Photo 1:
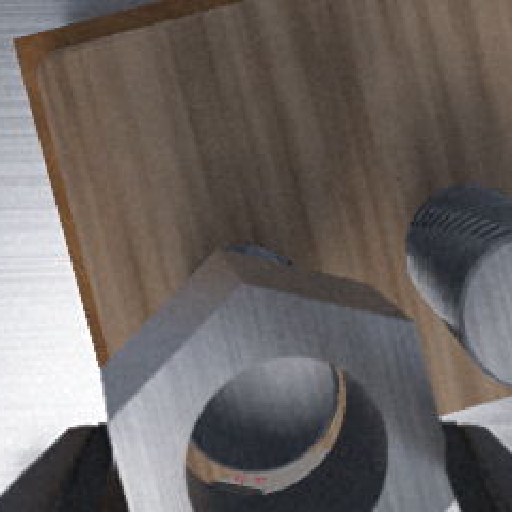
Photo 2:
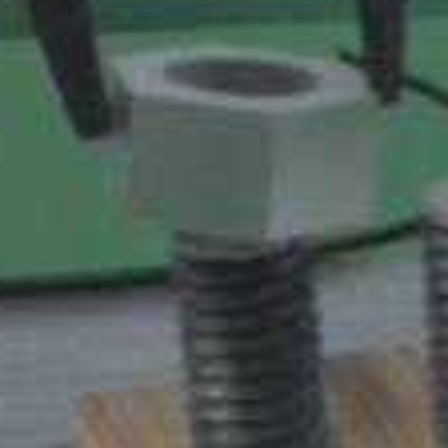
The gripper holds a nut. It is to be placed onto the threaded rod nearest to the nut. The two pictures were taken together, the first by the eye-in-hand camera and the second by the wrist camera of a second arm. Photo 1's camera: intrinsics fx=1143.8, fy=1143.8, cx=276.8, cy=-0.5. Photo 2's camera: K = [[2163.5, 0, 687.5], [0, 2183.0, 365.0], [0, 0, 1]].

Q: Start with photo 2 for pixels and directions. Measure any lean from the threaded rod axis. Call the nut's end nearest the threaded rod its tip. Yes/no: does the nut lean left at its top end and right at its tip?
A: no
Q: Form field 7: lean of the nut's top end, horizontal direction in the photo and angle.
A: Right, 7.6°
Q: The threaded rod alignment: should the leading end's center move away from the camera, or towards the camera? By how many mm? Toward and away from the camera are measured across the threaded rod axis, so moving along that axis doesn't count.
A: 0 mm
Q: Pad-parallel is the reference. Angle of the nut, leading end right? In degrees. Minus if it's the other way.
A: -11.4
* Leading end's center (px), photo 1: [257, 403]
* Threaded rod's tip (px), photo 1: [256, 392]
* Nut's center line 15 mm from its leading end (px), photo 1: [284, 454]
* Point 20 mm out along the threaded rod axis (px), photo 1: [265, 461]
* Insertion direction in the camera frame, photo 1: [-0.07, 0.00, 1.00]
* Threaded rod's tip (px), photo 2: [240, 226]
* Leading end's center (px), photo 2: [237, 201]
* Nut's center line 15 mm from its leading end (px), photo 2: [242, 91]
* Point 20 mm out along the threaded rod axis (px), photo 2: [226, 80]
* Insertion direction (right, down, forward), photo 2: [0.02, 0.93, 0.36]
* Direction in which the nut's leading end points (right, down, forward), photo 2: [-0.12, 0.93, 0.34]
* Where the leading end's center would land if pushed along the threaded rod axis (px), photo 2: [239, 226]
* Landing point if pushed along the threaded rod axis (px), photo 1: [256, 392]
